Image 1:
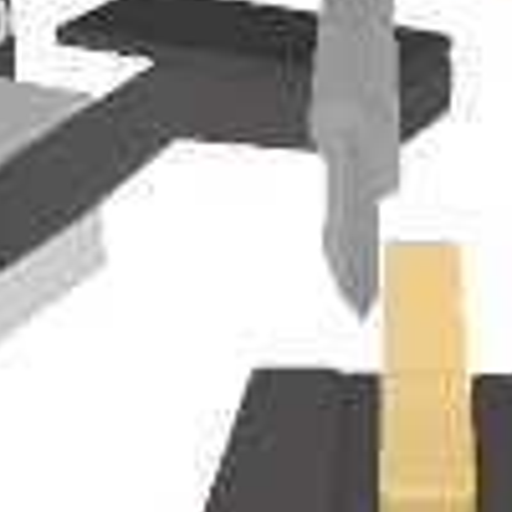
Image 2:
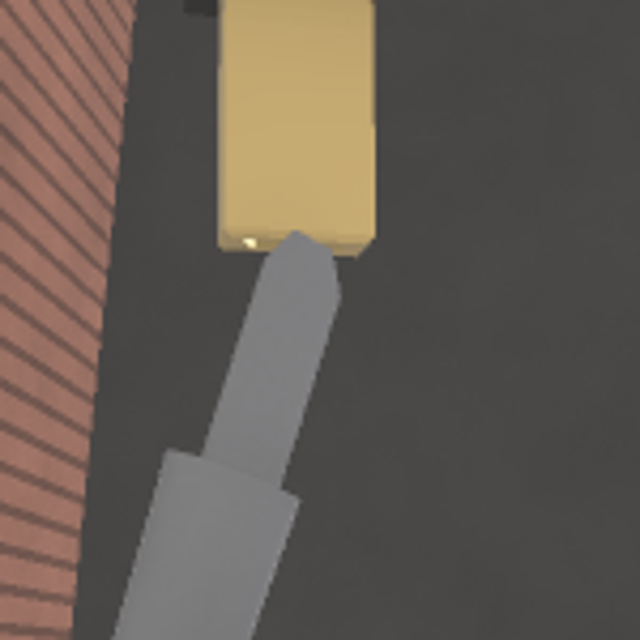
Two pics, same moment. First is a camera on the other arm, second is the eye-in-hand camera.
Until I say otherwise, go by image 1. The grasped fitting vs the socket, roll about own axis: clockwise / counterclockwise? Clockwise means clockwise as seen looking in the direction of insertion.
clockwise
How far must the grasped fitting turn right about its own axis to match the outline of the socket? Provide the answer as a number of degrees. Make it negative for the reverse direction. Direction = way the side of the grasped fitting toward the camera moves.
30.2
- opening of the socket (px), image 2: [294, 246]
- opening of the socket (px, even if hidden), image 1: [418, 304]
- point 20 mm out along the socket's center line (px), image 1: [415, 164]
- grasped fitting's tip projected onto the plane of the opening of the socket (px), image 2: [310, 231]
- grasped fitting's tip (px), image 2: [310, 239]
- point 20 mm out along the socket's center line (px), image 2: [287, 593]
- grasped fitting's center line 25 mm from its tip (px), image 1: [358, 47]
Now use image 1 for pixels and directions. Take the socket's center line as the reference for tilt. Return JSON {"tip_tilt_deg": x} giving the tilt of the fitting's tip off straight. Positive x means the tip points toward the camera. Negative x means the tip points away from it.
{"tip_tilt_deg": -16.3}
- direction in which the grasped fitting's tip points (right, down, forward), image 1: [-0.01, 0.79, -0.62]
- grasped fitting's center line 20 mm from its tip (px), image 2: [200, 584]
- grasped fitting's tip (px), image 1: [354, 305]
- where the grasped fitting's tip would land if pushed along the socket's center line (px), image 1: [353, 309]
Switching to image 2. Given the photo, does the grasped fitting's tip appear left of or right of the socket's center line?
right
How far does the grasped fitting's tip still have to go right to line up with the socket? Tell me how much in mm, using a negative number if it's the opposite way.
-0.9
